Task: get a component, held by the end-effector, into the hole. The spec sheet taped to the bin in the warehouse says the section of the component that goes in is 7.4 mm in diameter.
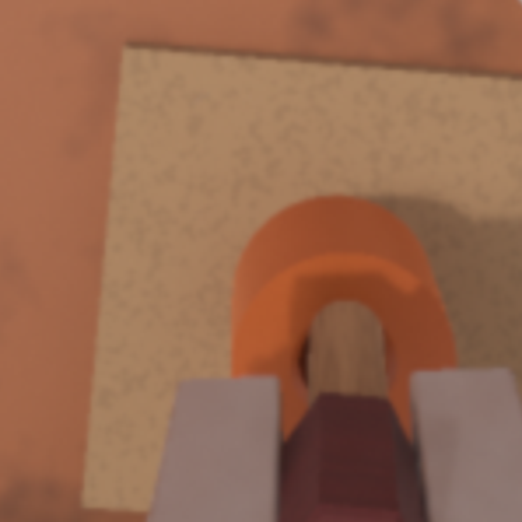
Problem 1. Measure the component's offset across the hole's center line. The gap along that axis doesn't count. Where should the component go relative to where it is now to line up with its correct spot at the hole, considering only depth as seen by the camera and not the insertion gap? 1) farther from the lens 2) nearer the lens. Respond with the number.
1
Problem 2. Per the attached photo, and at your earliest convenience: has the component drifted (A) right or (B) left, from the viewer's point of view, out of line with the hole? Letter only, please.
A
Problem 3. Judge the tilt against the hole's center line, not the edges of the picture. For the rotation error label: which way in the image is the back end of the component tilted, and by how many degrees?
Left, 3°
